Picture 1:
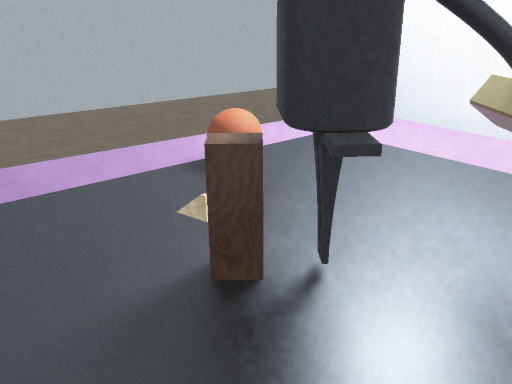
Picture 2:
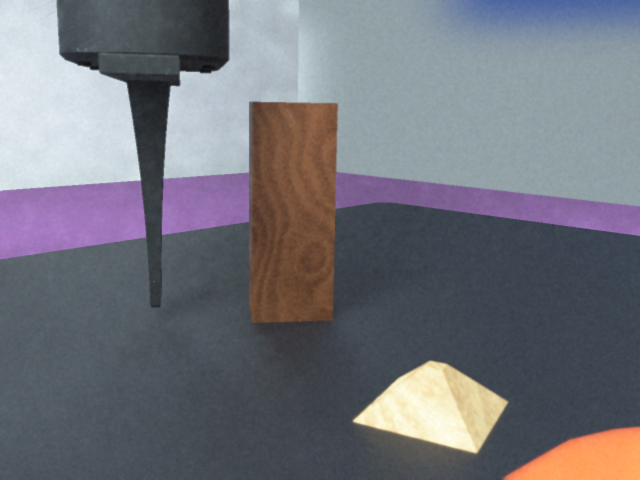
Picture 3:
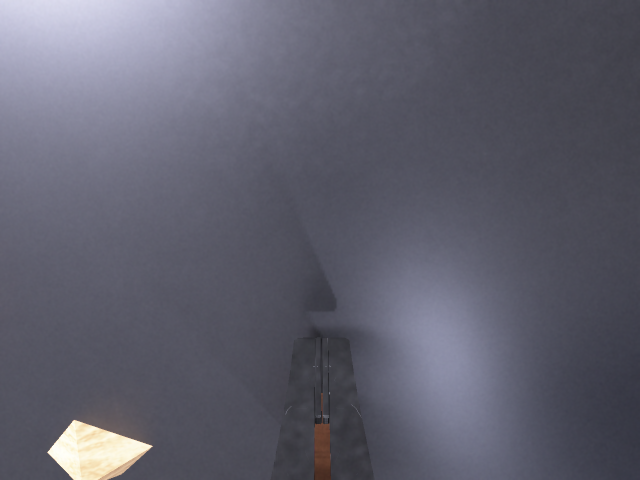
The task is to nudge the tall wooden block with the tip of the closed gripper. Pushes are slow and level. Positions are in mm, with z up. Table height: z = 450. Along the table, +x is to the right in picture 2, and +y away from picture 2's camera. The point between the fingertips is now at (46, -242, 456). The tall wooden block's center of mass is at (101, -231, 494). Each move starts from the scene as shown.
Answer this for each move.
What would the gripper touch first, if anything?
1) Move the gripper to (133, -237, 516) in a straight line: The tall wooden block
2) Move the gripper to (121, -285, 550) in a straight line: Nothing
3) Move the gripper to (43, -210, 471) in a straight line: Nothing
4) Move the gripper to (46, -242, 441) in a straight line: The table
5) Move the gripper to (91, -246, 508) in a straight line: The tall wooden block
